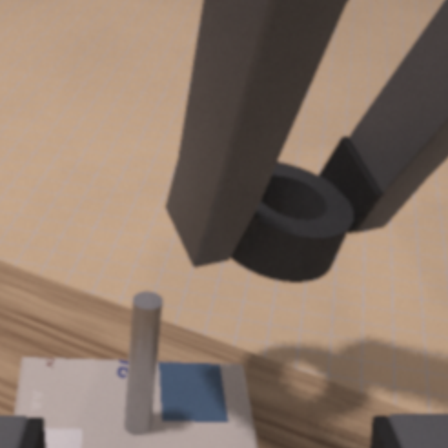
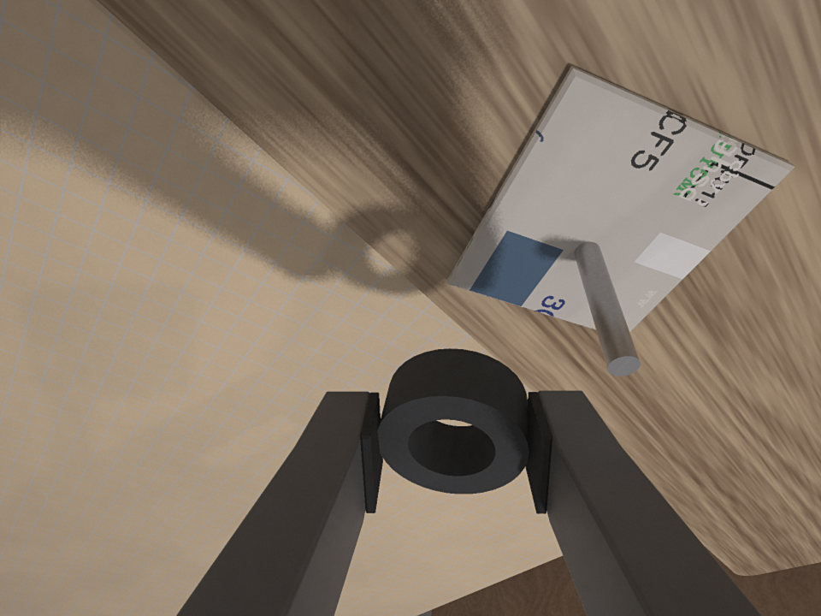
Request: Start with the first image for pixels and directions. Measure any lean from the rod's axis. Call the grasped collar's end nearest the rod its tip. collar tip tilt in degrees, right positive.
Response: -10
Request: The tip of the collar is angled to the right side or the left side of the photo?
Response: It is angled to the left side.
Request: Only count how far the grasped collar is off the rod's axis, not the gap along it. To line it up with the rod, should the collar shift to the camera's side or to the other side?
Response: the camera's side
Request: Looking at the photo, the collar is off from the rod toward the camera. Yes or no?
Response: No
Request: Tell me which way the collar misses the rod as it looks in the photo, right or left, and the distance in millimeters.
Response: Right, 26.5 millimeters
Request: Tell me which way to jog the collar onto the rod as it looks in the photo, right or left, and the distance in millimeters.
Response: Left, 26.5 millimeters
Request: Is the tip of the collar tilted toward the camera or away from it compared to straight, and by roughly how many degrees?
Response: Away from the camera, 3°
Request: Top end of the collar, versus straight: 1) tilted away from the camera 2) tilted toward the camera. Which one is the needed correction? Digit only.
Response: 1
